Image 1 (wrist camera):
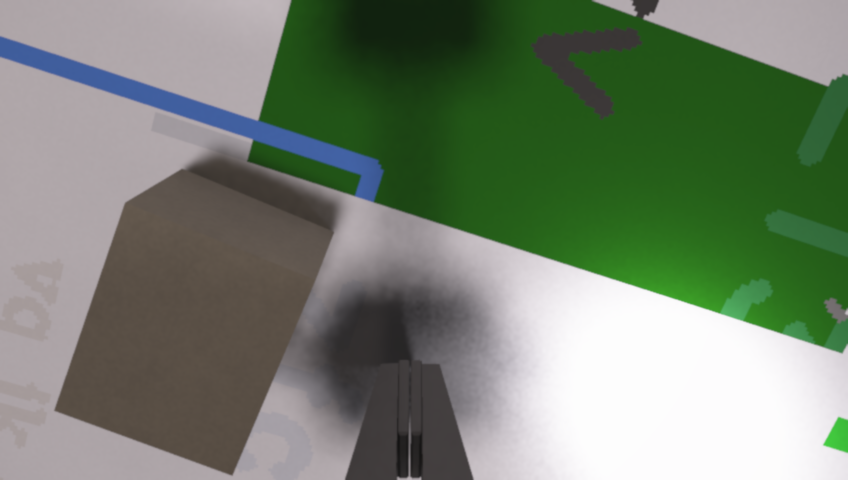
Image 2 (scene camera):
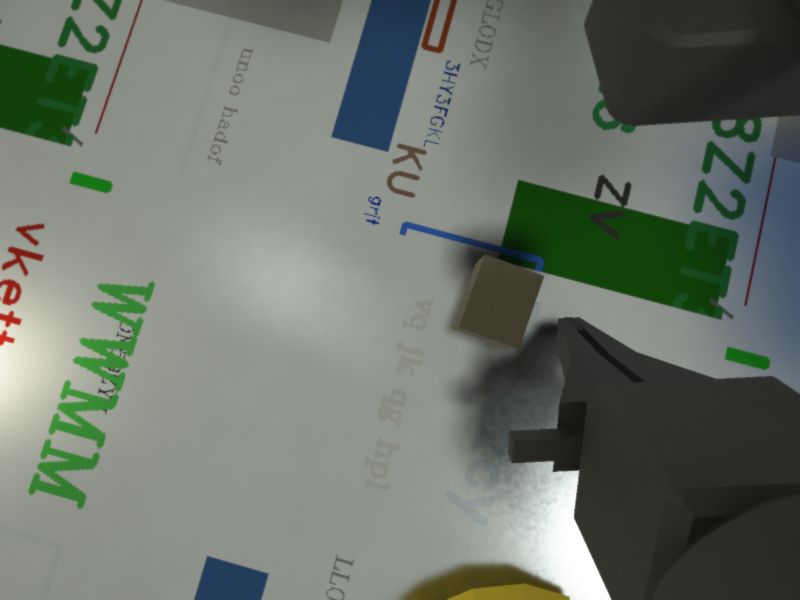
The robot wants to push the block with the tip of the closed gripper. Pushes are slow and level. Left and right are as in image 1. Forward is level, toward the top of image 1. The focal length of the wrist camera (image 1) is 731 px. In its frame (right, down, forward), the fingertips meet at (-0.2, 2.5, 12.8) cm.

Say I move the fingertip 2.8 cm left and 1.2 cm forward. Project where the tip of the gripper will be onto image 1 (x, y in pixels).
(242, 319)

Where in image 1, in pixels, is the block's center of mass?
(205, 313)

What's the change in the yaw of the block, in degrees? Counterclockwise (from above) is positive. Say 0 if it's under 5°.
0
